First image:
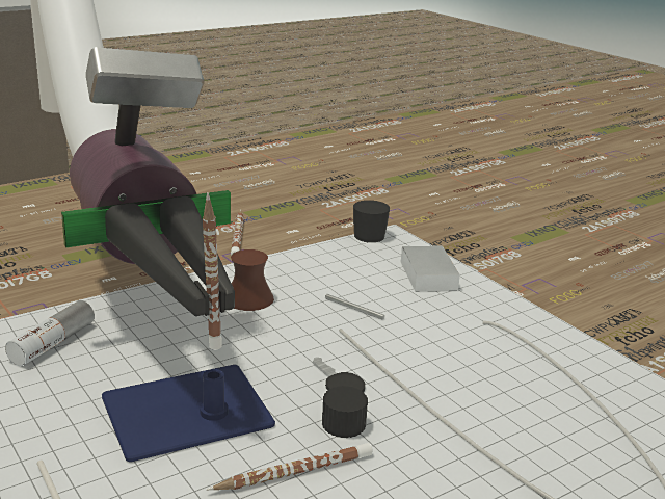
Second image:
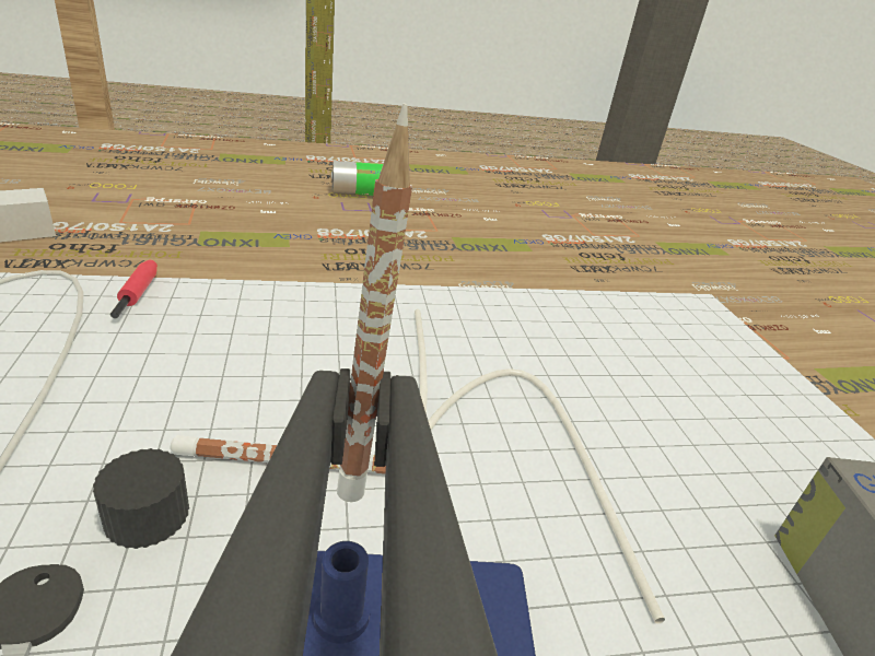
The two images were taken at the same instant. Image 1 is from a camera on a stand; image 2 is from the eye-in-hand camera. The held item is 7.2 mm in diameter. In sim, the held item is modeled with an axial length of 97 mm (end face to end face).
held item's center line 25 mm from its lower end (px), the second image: x=360, y=419
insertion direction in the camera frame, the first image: [-0.05, 0.90, 0.43]
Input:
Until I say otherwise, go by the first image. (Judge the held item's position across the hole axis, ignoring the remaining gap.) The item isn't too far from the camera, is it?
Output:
No, it isn't.
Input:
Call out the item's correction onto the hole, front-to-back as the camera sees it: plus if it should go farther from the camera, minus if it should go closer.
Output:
+3.9 mm
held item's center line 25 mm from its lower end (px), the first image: x=213, y=310
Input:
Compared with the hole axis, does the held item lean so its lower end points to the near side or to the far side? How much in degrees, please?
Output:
3.5° to the far side
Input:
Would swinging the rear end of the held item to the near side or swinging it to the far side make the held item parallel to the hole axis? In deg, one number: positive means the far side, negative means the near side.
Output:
3.5
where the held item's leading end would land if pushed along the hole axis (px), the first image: x=216, y=378
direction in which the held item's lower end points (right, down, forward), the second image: [-0.17, 0.86, 0.48]
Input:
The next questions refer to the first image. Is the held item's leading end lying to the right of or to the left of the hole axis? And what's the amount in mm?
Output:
1.4 mm right
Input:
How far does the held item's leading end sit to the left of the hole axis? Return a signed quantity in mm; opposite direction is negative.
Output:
-1.4
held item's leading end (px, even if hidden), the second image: x=350, y=494
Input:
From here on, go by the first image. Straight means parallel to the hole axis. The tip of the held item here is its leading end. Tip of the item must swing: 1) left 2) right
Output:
1
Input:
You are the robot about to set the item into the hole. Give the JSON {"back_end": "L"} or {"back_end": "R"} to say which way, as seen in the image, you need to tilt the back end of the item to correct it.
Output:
{"back_end": "R"}
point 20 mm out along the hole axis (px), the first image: x=213, y=345
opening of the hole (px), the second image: x=345, y=559
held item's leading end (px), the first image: x=215, y=347
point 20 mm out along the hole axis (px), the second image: x=348, y=509
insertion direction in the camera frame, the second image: [-0.13, 0.84, 0.53]
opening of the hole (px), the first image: x=213, y=374
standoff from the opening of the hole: 20.9 mm
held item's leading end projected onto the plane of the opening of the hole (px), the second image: x=346, y=546
